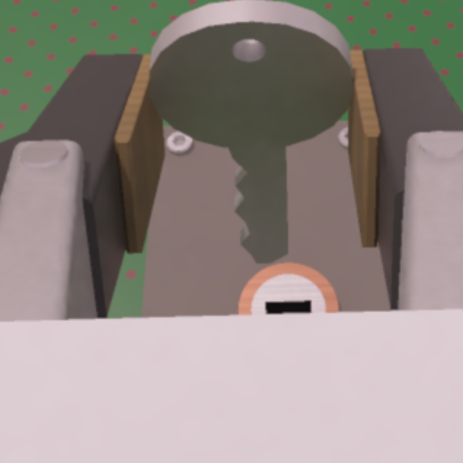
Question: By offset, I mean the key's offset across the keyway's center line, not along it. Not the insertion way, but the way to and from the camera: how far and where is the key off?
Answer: 3.3 mm too close to the camera
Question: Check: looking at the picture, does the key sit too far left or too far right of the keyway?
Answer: Too far left
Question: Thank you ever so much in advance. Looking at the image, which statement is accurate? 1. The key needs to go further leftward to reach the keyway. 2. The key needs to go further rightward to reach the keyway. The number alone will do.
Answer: 2
